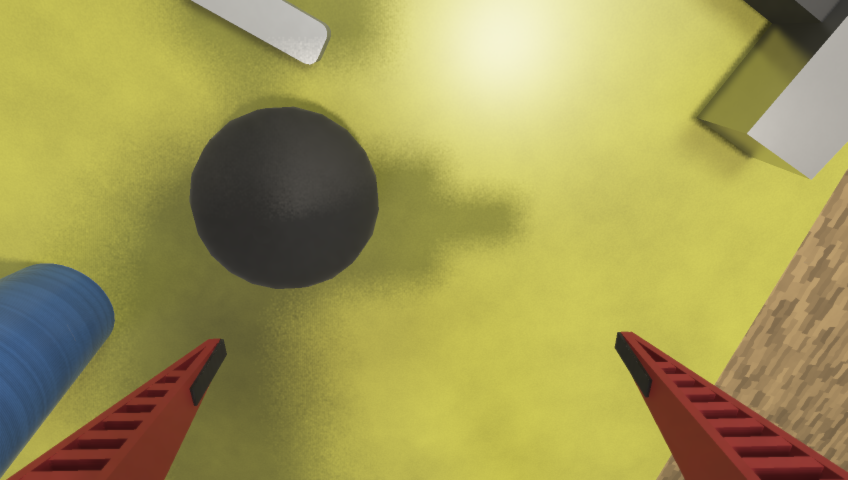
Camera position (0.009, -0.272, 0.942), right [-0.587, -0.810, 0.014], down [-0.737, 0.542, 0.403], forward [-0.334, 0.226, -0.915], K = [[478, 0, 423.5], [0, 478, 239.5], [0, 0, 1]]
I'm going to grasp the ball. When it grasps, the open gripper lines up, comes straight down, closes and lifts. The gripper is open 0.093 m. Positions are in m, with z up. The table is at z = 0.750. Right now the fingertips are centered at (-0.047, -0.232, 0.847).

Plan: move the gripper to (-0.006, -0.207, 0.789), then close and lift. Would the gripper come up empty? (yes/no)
no

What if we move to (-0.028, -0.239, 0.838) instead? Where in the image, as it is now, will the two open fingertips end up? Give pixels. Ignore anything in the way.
(200, 257) and (587, 251)

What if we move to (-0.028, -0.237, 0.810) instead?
(235, 219) and (552, 214)

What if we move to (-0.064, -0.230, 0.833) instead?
(283, 358) and (616, 352)

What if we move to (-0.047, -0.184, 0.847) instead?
(93, 437) and (450, 430)

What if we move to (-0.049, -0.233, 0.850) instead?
(231, 359) and (628, 352)

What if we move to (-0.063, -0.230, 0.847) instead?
(264, 394) and (635, 387)

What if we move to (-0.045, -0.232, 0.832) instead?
(242, 306) and (590, 300)
